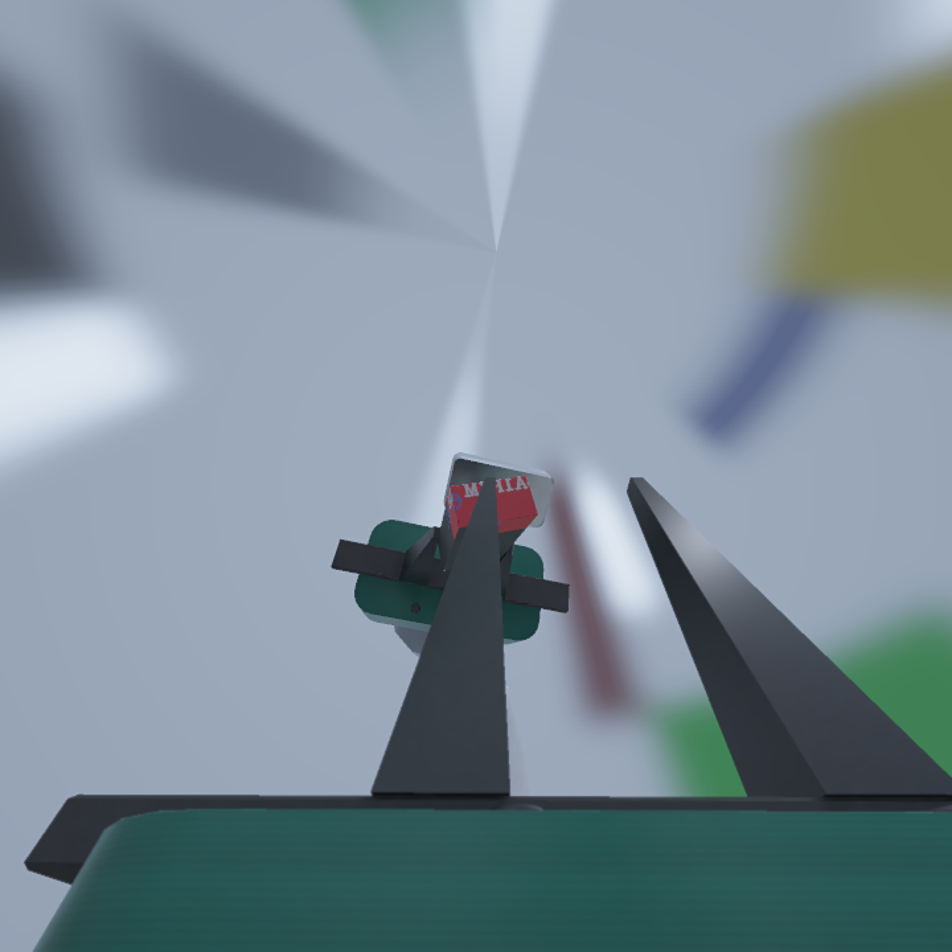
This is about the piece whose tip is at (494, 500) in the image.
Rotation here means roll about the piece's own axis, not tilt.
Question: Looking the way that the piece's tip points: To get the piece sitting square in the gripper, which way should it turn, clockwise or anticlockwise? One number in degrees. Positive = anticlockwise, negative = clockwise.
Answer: 22
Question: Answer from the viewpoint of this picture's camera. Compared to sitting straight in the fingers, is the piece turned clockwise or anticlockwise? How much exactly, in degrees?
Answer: anticlockwise, 22°
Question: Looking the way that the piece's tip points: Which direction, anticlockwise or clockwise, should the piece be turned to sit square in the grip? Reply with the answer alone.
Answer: anticlockwise
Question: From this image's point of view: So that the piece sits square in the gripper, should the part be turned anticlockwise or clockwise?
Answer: clockwise
